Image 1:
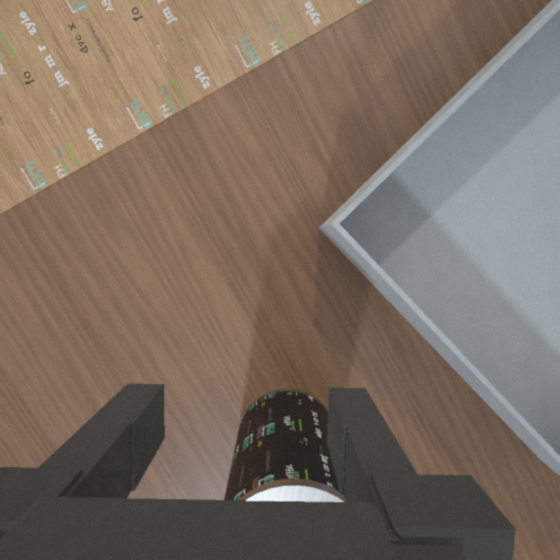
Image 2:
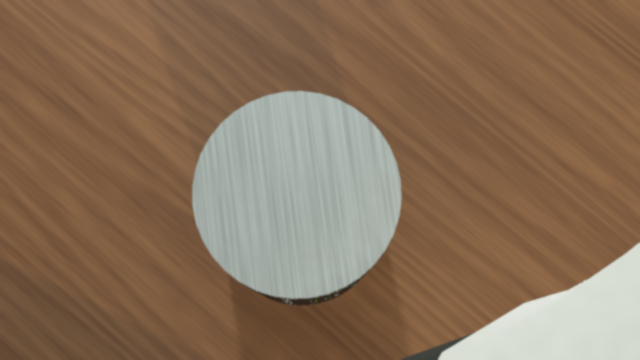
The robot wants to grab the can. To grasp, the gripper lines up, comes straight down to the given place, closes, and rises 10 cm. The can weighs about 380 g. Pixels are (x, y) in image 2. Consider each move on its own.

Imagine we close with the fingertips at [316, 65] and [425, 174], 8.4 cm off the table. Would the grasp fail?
Yes

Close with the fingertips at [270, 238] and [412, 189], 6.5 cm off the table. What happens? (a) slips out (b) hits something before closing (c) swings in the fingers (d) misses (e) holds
b
